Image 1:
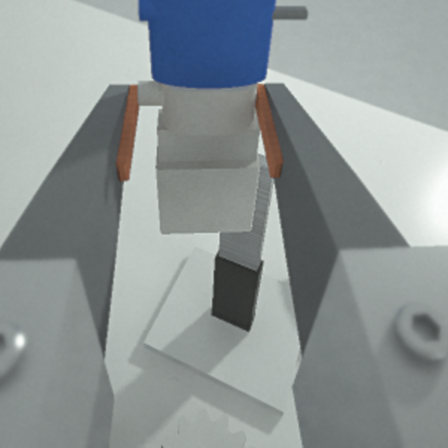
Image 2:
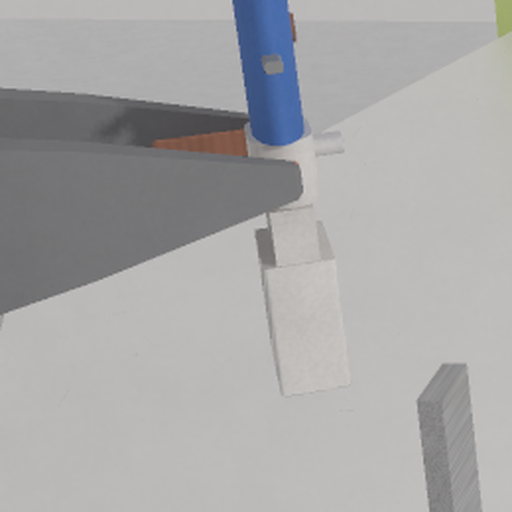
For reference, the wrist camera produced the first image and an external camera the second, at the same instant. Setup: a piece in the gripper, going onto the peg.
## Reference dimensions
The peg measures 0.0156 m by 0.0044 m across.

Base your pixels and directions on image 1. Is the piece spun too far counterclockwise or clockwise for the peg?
Counterclockwise

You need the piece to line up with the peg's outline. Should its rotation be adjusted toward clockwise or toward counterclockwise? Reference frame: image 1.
It should be adjusted toward clockwise.

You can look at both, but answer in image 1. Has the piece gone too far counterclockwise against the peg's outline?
Yes

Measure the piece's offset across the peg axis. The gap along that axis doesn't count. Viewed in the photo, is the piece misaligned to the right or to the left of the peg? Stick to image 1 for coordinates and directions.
Left

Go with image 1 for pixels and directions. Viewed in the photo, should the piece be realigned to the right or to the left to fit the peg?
Right

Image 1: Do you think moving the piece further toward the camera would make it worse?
Yes

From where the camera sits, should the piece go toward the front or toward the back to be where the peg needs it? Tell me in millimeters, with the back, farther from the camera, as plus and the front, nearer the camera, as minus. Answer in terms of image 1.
+23 mm

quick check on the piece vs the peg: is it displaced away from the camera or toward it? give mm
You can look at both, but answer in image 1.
toward the camera, 23 mm
